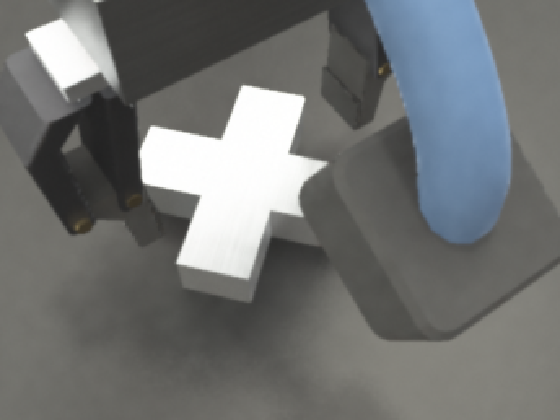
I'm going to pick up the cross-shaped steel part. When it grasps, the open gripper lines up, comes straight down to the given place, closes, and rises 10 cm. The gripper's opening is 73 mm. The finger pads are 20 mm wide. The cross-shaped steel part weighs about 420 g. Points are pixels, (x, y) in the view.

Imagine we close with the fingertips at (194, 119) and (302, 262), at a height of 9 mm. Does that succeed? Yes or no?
Yes
